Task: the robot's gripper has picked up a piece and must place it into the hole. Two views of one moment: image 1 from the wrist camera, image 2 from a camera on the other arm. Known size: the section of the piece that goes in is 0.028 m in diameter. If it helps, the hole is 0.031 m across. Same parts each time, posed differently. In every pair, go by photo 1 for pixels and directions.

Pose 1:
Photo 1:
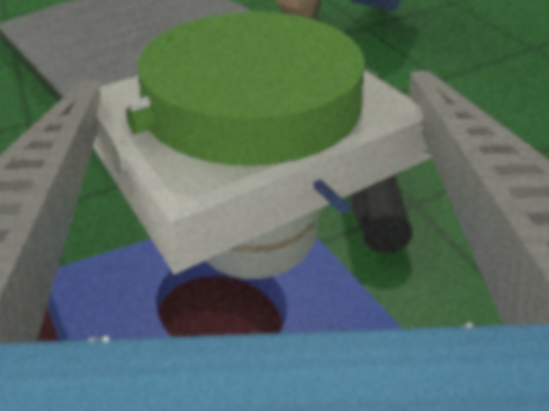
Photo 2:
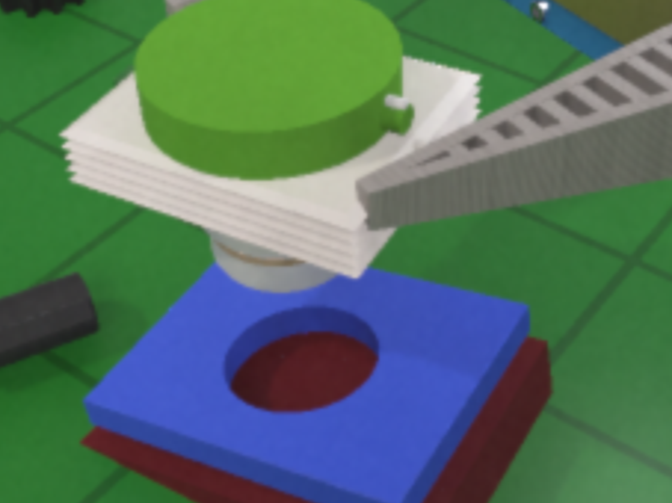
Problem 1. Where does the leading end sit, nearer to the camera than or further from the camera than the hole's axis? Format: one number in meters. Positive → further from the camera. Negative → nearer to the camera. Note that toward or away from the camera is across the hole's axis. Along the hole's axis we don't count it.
-0.0032

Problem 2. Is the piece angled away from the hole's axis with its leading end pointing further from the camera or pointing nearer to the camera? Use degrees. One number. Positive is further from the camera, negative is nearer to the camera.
3

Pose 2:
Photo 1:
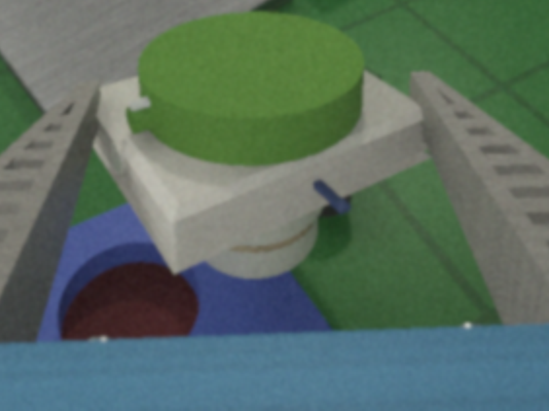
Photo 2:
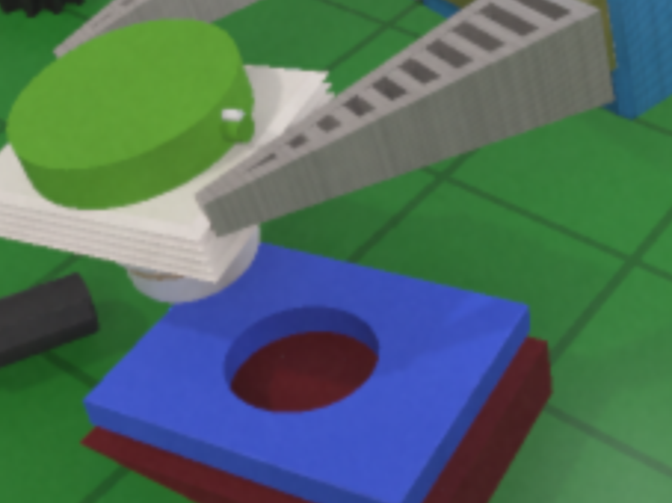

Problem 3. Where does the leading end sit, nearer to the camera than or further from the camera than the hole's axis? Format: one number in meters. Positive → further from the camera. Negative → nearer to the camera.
0.0048

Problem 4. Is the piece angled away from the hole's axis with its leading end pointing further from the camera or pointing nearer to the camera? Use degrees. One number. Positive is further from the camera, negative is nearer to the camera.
-9

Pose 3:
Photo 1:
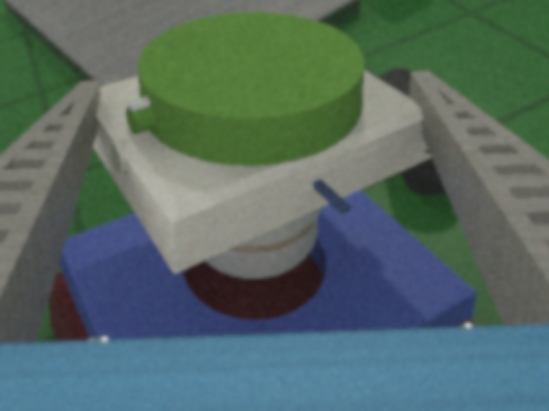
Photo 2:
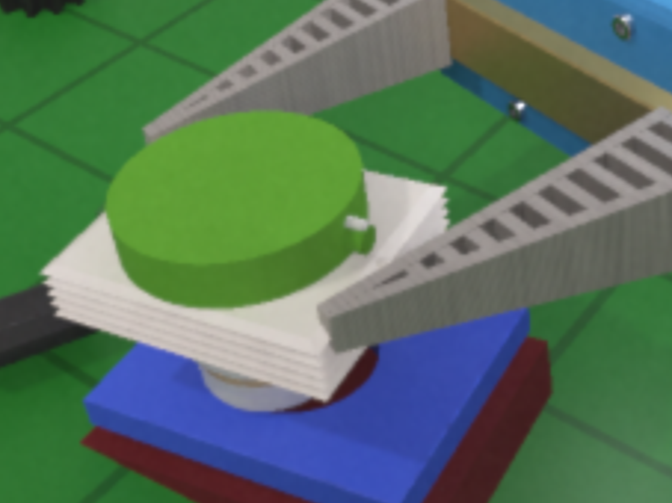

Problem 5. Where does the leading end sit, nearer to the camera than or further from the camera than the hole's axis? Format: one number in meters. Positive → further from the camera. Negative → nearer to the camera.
0.0057

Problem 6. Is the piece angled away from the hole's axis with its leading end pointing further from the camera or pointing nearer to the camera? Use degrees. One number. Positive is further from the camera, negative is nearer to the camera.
-1

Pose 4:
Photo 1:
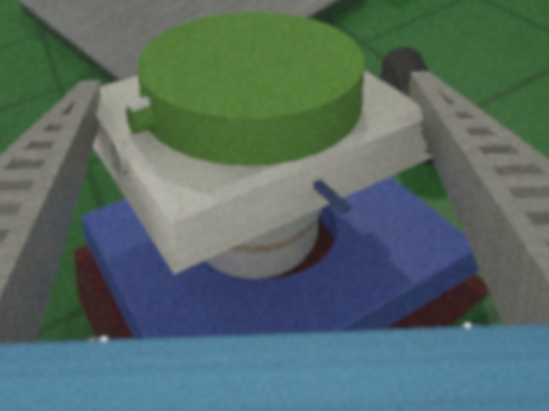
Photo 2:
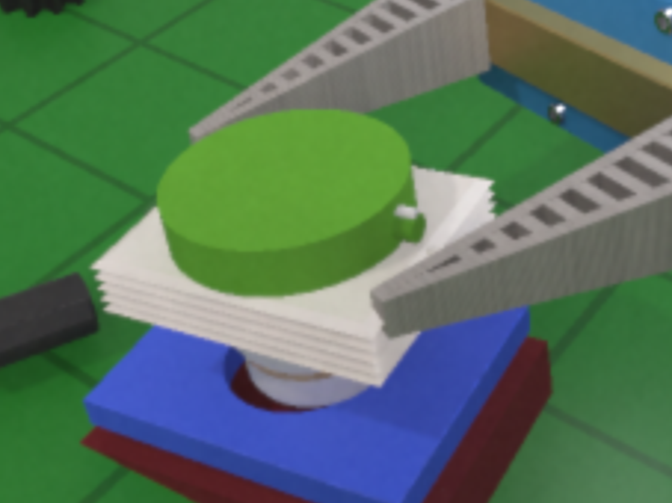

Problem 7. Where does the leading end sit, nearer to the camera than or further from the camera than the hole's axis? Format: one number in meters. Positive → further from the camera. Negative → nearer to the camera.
-0.0026

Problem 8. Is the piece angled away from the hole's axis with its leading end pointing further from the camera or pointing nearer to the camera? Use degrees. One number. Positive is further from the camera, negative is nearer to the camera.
0

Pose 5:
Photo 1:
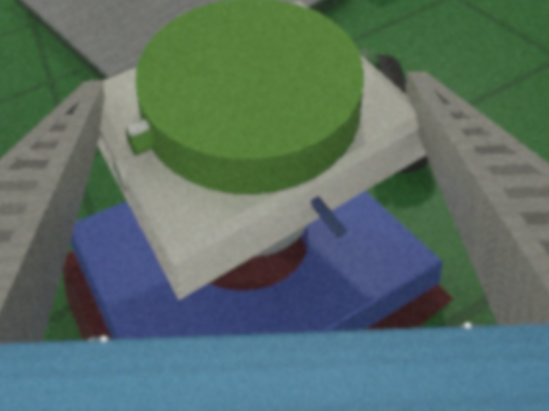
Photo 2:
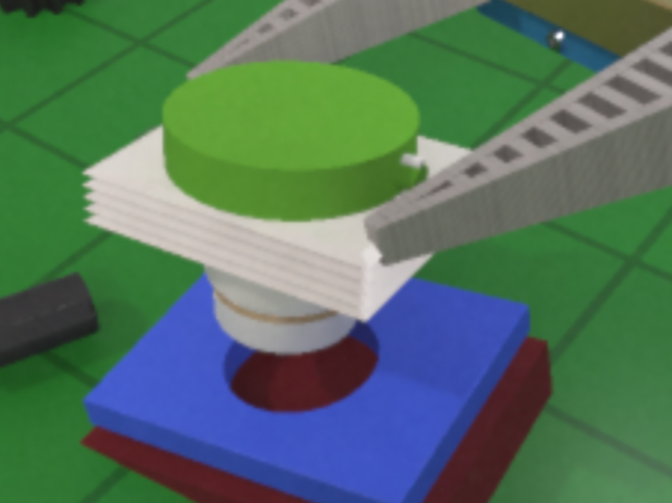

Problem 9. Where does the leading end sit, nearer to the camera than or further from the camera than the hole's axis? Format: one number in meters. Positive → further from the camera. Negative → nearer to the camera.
0.0001

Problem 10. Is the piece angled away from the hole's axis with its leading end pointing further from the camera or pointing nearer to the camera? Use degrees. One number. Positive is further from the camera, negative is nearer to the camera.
11
